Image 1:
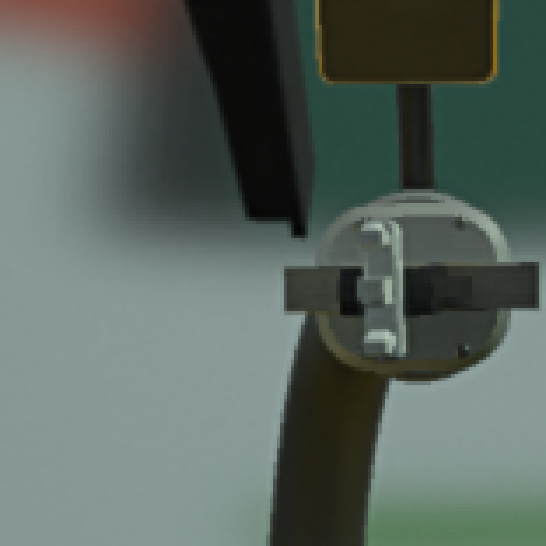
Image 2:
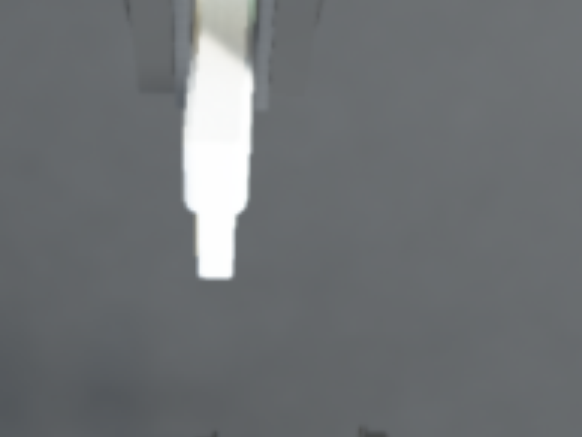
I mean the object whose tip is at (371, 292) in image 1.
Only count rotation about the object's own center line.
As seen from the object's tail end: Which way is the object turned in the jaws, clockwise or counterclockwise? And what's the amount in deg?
clockwise, 2°
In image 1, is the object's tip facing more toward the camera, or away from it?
toward
